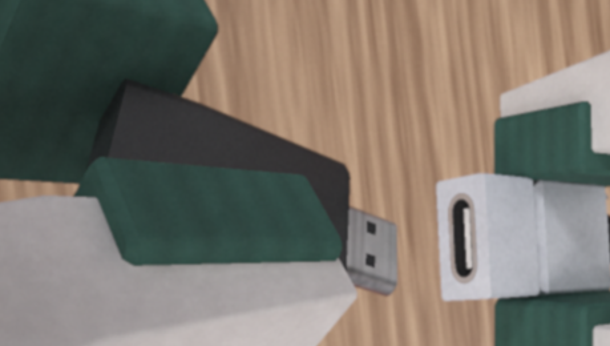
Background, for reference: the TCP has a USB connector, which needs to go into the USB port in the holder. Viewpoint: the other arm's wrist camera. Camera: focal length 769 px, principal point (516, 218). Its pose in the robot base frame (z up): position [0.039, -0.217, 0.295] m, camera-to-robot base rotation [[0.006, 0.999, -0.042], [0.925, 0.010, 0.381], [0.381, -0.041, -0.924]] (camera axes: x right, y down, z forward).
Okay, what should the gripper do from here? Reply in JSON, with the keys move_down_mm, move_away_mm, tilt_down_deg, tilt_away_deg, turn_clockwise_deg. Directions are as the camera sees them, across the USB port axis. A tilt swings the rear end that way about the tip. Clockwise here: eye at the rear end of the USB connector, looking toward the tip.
{"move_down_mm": -2.2, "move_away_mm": 0.6, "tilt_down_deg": 17, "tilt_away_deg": -7, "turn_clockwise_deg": 20}
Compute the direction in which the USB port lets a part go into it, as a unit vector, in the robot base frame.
[0.00, 0.90, -0.43]
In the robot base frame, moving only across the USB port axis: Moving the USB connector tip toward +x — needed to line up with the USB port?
no
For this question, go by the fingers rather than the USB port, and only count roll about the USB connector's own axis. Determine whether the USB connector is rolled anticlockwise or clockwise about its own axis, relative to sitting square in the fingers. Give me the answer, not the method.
clockwise
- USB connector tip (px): (391, 259)
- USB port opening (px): (462, 238)
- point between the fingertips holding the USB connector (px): (207, 182)
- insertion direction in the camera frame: [0.67, 0.03, 0.74]
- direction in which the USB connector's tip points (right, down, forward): [0.73, 0.32, 0.61]
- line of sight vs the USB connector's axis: 60°
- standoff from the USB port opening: 10.4 mm
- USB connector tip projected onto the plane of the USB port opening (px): (466, 258)
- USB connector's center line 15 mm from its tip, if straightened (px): (253, 261)
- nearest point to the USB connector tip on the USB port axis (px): (387, 237)
